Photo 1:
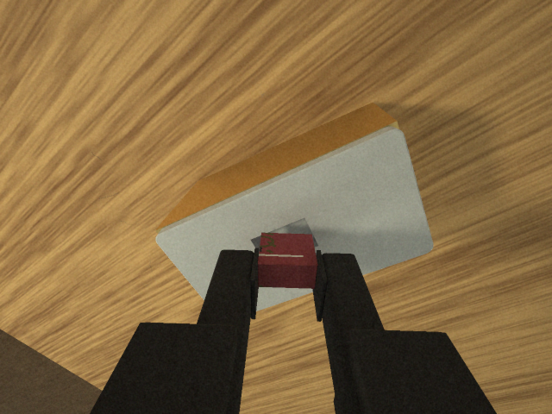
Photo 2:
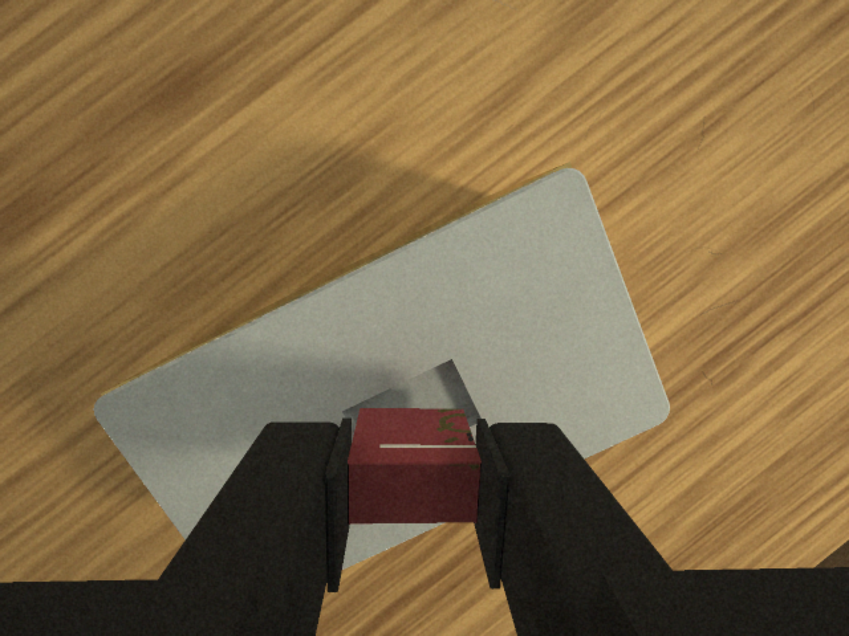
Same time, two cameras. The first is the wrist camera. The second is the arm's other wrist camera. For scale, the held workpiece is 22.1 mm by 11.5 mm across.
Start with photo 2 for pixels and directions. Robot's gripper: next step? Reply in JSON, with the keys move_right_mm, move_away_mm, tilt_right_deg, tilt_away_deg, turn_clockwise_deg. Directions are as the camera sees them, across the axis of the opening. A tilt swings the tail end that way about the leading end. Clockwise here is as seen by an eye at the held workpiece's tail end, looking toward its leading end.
{"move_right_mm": 0.6, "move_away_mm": -2.0, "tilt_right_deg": 0, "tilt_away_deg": 0, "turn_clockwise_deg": -28}

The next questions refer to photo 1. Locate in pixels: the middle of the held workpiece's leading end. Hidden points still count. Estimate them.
(286, 243)

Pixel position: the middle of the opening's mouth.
(284, 242)

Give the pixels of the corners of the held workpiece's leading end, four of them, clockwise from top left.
(261, 232), (311, 233), (309, 255), (261, 253)

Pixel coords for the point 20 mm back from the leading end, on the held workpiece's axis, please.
(287, 274)

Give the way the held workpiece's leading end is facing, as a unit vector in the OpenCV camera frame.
[0.01, -0.46, 0.89]

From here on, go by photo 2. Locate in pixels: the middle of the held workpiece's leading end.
(411, 432)

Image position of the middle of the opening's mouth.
(413, 416)

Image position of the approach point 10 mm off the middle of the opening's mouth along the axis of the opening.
(414, 438)

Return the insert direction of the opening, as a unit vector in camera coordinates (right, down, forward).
[-0.05, -0.21, 0.98]

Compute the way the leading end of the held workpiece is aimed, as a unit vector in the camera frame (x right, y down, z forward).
[-0.05, -0.21, 0.98]

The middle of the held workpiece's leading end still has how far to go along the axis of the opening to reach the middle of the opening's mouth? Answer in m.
0.0038 m

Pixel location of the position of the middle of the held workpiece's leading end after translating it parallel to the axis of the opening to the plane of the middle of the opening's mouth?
(410, 424)

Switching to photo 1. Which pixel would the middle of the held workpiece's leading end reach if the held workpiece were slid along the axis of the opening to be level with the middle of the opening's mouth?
(285, 239)

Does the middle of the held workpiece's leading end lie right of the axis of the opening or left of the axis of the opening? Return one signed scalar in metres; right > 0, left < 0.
0.0006
